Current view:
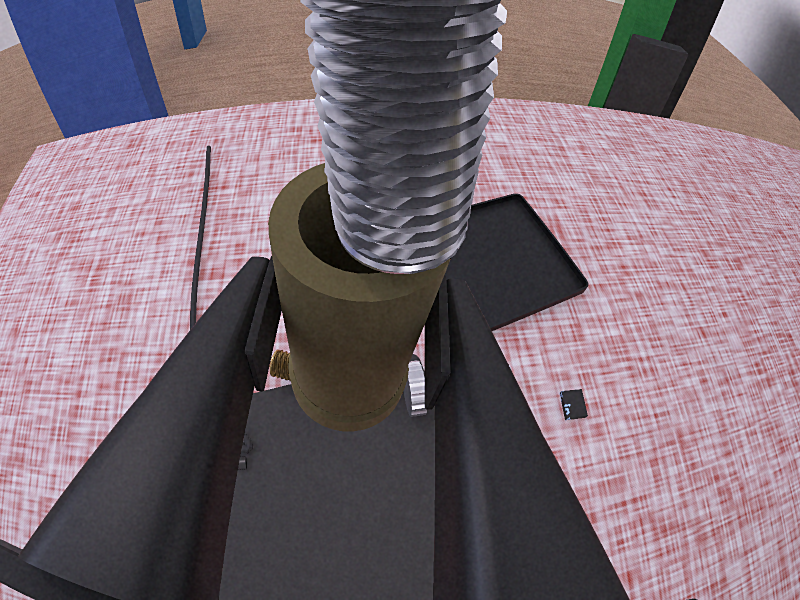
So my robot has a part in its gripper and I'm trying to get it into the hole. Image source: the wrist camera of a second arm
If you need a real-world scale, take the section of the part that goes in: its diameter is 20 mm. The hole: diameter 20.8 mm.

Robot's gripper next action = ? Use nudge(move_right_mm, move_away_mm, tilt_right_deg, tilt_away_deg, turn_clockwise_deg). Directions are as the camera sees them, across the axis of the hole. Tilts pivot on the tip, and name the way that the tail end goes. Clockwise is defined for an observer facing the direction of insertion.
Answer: nudge(-5.9, 3.0, 7, 1, 0)
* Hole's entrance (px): (363, 220)
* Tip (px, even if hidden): (401, 223)
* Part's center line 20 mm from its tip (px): (403, 111)
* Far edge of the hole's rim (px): (371, 176)
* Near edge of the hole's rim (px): (353, 272)
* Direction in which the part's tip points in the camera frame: [0.01, 0.51, 0.86]
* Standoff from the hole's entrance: 0.4 cm
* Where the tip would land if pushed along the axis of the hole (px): (397, 240)
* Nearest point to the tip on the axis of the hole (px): (365, 202)
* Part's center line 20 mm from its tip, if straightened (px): (425, 112)
